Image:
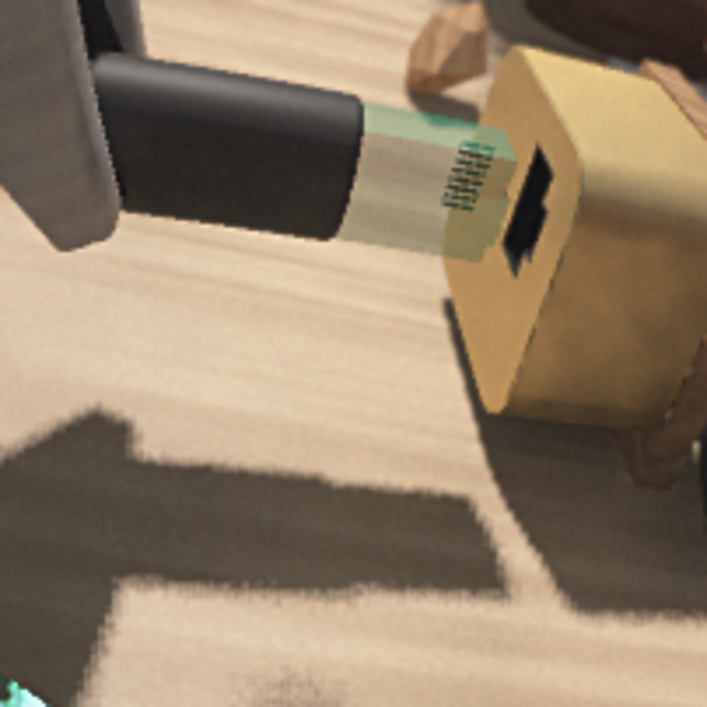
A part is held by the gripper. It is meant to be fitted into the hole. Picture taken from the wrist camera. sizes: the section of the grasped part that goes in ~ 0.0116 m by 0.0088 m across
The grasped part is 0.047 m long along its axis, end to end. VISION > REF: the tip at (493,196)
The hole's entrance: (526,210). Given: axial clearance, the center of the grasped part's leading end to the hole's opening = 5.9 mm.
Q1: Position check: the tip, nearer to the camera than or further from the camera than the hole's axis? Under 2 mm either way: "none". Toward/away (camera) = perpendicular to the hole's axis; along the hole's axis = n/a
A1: Nearer

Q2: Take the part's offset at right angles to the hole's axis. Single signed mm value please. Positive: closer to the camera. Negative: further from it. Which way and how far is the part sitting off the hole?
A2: 6.6
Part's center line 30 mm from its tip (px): (190,143)
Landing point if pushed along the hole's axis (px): (549,207)
